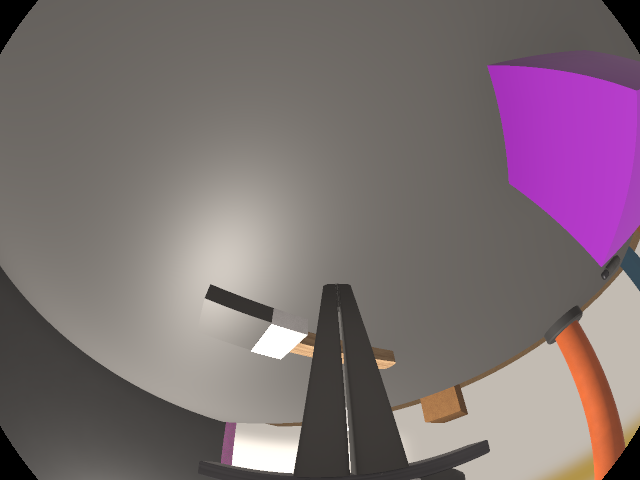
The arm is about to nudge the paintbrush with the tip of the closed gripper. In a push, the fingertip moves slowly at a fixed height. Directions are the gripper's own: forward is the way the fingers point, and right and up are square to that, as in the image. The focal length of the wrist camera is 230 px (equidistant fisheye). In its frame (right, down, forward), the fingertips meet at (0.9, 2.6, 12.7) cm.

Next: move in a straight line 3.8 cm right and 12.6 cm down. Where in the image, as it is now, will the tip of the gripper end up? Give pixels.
(368, 367)

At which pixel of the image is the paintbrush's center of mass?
(290, 340)

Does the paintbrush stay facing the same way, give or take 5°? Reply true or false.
false

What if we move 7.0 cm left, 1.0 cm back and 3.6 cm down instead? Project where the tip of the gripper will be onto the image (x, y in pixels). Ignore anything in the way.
(231, 331)

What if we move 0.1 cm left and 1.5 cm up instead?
(336, 267)

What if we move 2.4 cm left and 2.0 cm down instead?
(296, 308)
